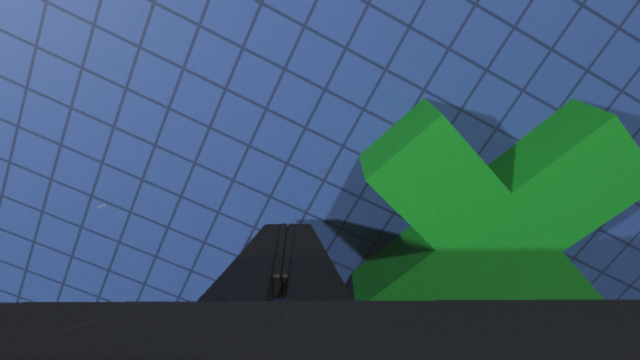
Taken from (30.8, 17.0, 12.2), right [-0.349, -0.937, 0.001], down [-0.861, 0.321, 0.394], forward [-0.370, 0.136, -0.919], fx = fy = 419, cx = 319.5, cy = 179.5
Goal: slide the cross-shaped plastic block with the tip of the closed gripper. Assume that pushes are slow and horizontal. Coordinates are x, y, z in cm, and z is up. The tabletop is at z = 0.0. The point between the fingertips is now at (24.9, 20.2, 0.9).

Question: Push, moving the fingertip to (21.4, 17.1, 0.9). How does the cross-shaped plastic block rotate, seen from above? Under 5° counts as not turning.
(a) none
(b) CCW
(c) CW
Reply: b

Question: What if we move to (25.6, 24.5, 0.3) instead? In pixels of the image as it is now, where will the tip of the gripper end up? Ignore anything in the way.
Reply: (159, 245)

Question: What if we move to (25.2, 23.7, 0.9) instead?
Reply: (181, 257)

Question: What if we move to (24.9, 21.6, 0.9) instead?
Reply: (249, 246)

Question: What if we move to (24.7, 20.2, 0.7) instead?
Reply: (290, 234)
